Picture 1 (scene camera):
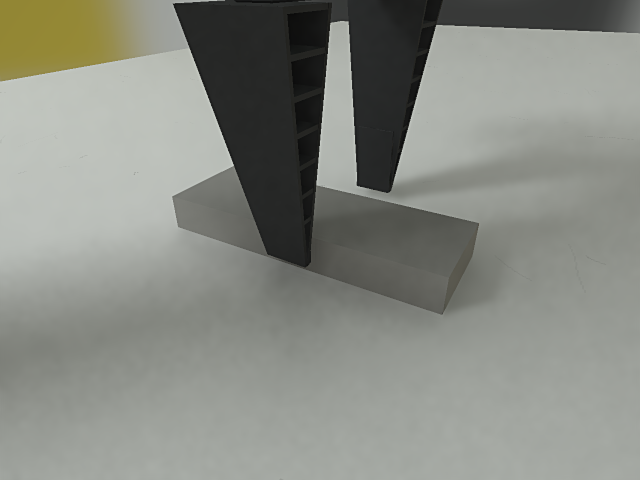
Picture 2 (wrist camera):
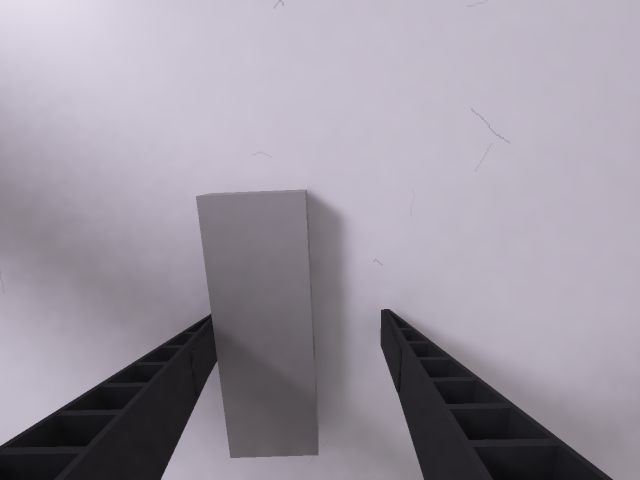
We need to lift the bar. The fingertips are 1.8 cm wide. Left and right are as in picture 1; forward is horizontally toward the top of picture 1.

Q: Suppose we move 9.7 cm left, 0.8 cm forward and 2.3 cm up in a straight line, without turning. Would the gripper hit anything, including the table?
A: No.
